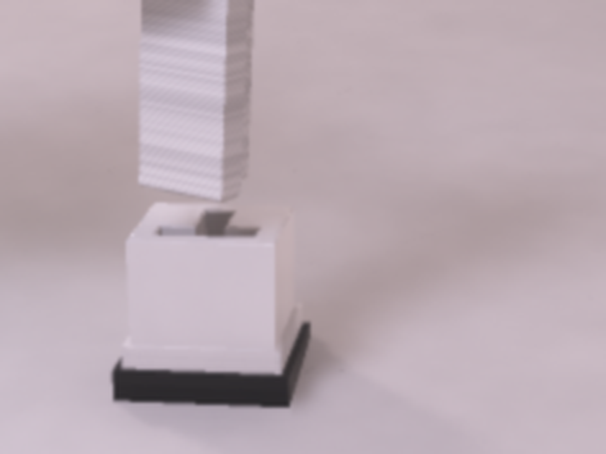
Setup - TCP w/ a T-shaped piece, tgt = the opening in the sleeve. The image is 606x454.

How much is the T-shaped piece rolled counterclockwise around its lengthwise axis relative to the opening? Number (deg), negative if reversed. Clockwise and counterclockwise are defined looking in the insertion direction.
-25
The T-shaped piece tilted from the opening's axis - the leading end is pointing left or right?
left
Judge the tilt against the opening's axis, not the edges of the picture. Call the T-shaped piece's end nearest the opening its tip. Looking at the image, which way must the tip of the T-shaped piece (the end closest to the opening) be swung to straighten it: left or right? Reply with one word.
right
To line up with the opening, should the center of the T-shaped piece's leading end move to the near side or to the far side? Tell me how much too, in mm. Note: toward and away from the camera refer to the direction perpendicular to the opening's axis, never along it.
Hard to tell from this view: probably between 2 mm to the far side and 15 mm to the far side. A closer look or another angle would help.
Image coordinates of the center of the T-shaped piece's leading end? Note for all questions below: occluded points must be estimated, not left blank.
(208, 186)
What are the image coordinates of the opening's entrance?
(212, 222)
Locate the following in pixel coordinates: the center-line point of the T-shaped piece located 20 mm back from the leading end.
(210, 117)
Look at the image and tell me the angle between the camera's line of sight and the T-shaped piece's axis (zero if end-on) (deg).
76
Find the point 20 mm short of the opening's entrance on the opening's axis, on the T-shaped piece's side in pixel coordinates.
(210, 155)
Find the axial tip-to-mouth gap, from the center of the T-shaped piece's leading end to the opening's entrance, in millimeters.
12
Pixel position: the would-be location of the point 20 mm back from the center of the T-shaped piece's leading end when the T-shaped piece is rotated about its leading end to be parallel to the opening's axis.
(206, 117)
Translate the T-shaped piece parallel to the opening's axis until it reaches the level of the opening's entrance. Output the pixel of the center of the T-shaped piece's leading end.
(209, 227)
